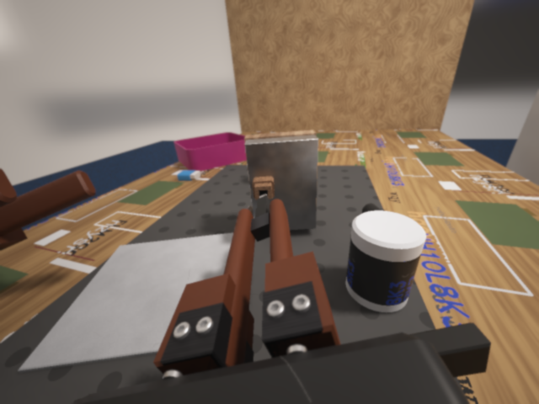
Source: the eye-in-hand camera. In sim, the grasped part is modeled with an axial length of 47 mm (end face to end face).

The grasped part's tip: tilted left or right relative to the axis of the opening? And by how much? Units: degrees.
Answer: left, 1°
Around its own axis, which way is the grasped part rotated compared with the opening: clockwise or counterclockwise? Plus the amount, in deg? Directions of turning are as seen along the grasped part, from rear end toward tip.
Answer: Unclear from this view: probably between 8° counterclockwise and 44° counterclockwise. I'd look again from closer, or from another side.
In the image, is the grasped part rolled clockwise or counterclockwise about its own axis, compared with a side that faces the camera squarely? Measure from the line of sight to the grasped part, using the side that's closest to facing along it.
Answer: counterclockwise
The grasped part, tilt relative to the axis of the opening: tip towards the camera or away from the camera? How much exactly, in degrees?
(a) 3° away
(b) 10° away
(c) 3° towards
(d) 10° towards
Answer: c
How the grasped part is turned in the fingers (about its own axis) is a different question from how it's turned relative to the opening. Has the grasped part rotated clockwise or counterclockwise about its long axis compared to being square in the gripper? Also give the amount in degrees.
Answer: Can't tell exactly from this view: somewhere between 25° clockwise and 12° counterclockwise. A closer look or another angle would help.
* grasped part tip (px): (263, 196)
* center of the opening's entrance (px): (263, 193)
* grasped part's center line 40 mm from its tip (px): (263, 226)
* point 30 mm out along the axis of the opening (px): (262, 210)
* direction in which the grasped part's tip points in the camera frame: [-0.01, -0.50, 0.87]
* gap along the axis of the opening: 8.8 mm
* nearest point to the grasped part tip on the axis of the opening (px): (263, 197)
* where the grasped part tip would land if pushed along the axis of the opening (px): (263, 192)
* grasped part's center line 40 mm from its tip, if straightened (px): (262, 223)
